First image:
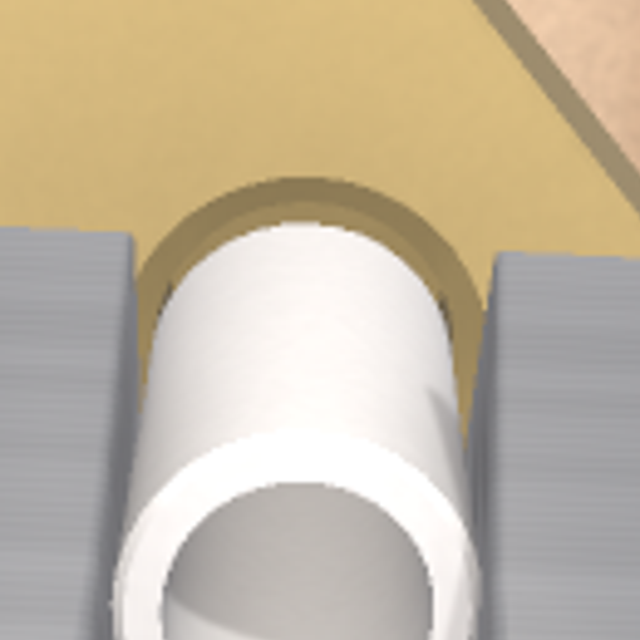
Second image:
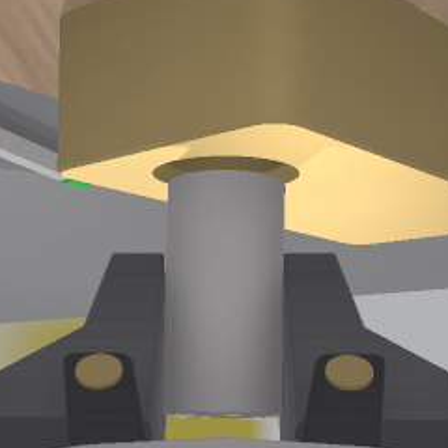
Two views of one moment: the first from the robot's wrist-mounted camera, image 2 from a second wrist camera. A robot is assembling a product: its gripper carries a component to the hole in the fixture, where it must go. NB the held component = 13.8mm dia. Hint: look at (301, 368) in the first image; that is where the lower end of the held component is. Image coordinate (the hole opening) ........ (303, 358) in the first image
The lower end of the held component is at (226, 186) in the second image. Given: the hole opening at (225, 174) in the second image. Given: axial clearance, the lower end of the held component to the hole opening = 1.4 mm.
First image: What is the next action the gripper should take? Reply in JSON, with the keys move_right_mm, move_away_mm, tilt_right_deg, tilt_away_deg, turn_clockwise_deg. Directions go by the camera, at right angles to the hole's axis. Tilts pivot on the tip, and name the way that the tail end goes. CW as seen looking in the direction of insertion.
{"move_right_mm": 0.1, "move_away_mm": -0.1, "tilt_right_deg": -1, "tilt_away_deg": -2, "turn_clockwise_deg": 0}
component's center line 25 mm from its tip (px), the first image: (298, 587)
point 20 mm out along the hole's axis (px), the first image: (296, 506)
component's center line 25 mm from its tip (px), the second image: (221, 398)
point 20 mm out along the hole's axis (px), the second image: (224, 343)
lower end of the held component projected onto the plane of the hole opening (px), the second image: (226, 174)
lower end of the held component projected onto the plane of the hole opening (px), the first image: (301, 360)
